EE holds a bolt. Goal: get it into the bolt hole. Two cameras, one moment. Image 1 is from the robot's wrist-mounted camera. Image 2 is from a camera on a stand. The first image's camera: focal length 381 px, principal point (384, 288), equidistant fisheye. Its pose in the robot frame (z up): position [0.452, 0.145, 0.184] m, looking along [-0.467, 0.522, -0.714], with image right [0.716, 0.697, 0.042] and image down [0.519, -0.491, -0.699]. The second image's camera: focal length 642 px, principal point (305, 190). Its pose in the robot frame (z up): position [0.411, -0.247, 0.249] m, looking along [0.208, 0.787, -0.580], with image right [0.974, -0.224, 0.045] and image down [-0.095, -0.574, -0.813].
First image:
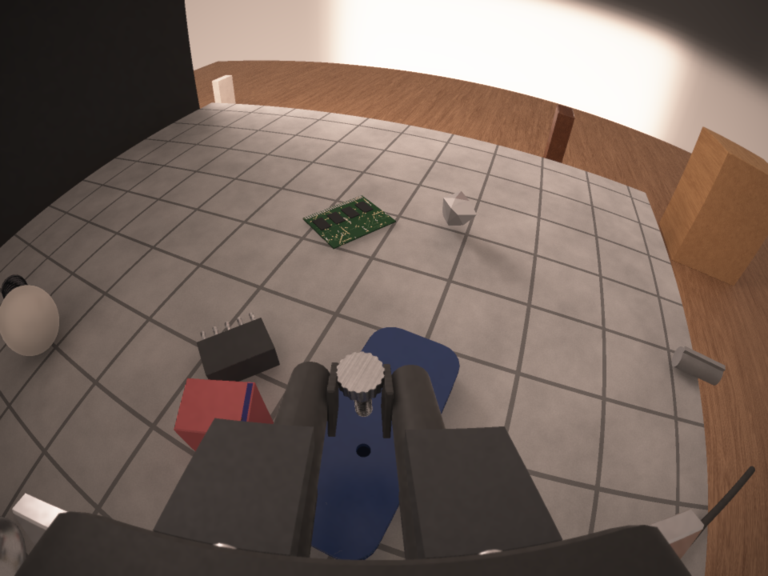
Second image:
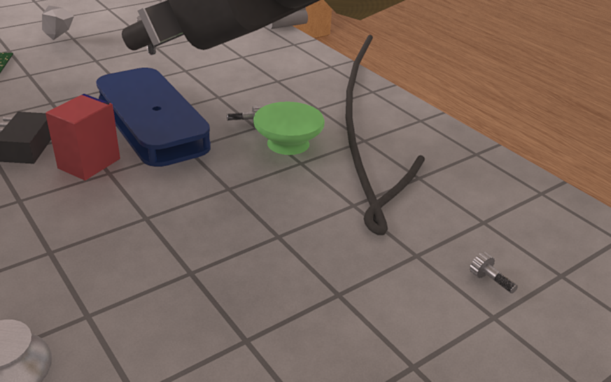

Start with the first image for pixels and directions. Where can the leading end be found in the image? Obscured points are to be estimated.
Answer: (363, 409)
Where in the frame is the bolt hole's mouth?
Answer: (363, 450)
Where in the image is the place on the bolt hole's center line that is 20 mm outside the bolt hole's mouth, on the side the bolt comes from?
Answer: (363, 433)
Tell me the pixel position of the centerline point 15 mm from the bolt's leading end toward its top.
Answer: (361, 389)
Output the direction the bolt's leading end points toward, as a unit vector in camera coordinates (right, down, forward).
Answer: [0.00, 0.69, 0.72]
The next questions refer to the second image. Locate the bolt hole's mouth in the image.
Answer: (156, 108)
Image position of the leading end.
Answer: (152, 53)
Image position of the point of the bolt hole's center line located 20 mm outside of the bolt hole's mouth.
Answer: (154, 83)
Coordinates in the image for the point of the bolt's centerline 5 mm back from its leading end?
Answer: (151, 46)
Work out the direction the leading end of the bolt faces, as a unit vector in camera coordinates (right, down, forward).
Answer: [-0.03, 0.79, 0.61]
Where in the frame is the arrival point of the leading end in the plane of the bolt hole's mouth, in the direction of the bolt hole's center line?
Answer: (157, 108)
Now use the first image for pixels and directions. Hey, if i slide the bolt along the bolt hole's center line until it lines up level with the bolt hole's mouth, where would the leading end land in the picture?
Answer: (364, 451)
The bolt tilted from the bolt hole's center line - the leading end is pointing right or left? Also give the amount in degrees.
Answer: right, 2°
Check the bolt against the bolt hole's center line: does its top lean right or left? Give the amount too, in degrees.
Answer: left, 2°
